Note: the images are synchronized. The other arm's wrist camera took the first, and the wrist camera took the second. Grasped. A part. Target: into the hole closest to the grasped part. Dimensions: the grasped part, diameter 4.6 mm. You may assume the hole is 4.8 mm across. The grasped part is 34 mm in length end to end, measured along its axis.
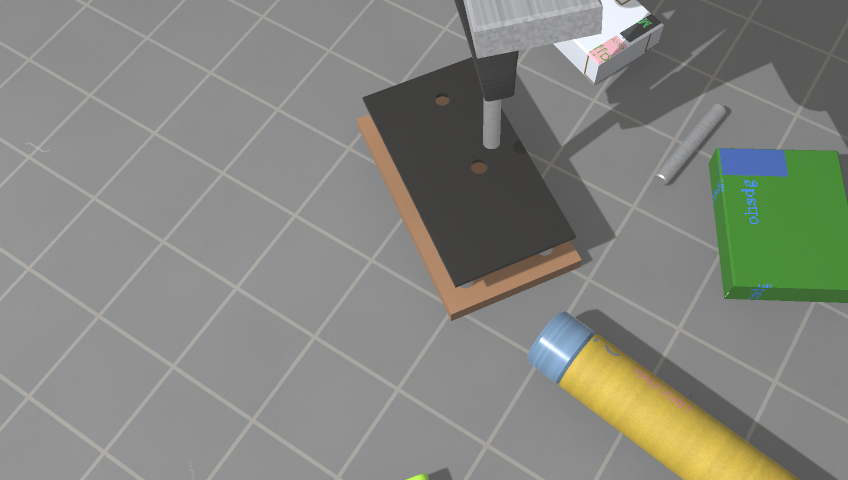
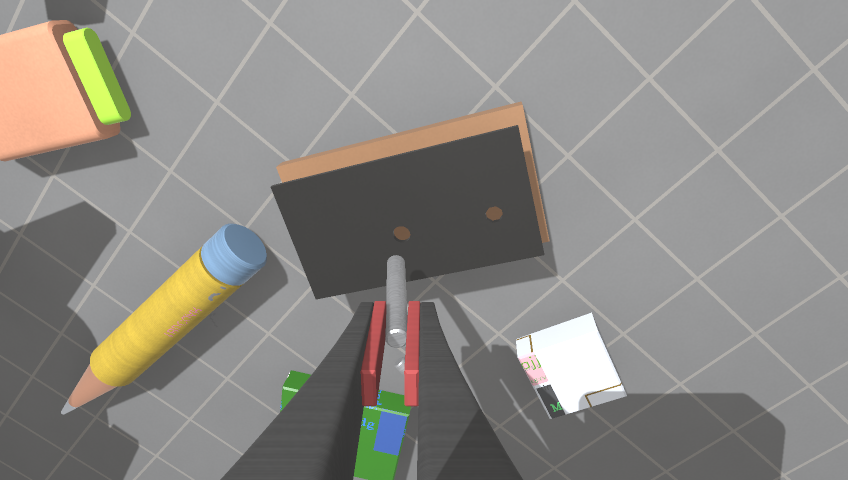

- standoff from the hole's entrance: 10.7 mm
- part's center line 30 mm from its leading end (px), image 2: (396,329)
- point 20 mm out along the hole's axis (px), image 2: (389,268)
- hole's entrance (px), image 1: (479,166)
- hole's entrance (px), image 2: (401,234)
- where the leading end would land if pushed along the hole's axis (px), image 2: (401,244)
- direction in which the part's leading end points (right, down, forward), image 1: [0.05, 0.58, 0.81]
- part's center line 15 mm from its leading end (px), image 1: (492,104)
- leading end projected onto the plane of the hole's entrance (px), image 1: (490,164)
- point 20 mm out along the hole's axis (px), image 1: (481,126)
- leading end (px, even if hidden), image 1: (491,144)
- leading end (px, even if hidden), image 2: (396,262)
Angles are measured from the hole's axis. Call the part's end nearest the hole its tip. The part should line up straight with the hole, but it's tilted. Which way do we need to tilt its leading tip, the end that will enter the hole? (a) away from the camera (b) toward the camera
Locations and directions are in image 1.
a
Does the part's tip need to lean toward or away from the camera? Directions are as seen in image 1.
It needs to lean away from the camera.
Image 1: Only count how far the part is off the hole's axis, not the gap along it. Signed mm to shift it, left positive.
3.1 mm
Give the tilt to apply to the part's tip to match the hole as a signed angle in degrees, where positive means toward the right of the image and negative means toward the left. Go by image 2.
+9°
